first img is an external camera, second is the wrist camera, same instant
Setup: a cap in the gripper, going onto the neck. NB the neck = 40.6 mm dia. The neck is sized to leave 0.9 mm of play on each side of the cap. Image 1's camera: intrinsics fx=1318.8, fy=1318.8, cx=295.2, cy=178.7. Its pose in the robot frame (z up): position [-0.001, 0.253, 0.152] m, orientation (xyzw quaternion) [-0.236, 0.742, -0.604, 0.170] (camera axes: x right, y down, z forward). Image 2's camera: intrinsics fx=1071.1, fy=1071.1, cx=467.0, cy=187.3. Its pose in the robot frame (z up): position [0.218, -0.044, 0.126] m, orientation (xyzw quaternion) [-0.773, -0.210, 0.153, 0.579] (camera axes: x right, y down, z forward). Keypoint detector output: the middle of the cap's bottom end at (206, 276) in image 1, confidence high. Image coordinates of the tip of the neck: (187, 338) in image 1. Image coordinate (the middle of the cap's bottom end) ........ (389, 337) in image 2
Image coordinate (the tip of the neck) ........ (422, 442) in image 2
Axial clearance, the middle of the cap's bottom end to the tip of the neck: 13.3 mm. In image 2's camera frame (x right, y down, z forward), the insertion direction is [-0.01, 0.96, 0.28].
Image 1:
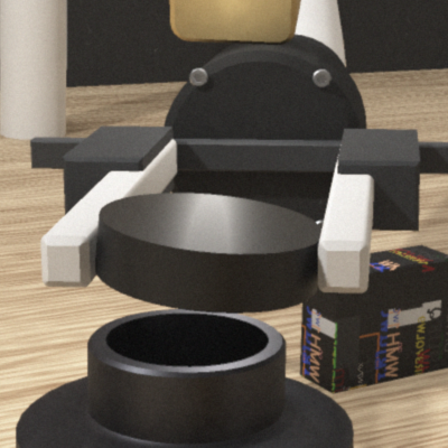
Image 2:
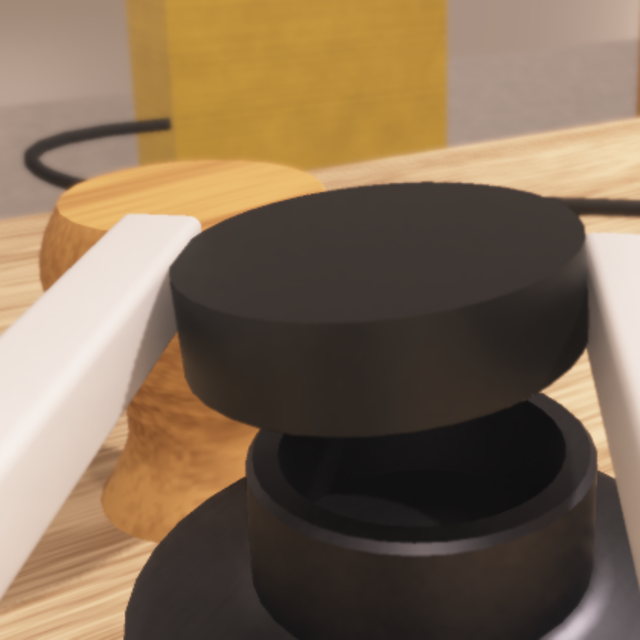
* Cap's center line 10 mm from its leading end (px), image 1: (211, 229)
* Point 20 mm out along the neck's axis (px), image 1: (189, 244)
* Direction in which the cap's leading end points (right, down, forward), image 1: [-0.11, 0.97, 0.22]
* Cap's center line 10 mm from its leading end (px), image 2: (381, 254)
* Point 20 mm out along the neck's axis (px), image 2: (421, 282)
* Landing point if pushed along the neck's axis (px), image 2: (390, 443)
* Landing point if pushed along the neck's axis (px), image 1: (205, 339)

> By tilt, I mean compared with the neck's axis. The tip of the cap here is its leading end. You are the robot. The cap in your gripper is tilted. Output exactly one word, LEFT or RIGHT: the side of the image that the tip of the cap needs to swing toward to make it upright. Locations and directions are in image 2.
LEFT

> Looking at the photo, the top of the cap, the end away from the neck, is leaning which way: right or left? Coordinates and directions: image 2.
left

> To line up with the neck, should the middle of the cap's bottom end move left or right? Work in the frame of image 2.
Right

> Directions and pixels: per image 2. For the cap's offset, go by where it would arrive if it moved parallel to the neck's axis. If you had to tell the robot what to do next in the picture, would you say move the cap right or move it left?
I'd say move it right.

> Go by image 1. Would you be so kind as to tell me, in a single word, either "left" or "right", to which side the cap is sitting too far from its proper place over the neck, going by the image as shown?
right

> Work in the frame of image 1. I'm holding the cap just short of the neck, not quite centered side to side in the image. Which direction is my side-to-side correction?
Leftward.
